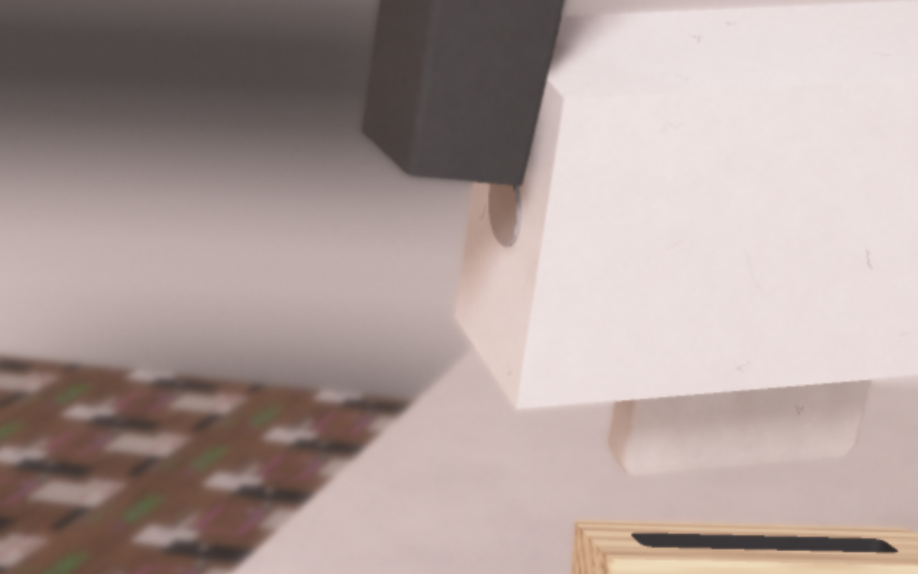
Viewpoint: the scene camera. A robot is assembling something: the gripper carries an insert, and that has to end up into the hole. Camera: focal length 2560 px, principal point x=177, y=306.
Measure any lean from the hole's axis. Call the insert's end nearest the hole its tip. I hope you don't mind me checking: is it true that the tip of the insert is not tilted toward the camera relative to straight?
Yes

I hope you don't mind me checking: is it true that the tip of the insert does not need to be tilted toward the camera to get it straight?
No

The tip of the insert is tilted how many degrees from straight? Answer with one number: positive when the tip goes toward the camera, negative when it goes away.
-19.3°

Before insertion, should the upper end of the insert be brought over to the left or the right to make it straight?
left

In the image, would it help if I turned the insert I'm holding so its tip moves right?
Yes

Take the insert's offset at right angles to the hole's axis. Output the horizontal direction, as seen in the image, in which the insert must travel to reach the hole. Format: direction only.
right

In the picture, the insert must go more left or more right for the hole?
More right

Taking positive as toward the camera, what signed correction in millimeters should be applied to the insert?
+3.9 mm

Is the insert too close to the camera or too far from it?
Too far

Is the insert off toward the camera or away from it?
away

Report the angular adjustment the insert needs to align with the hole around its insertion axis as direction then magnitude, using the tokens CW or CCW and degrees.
CW 10.0
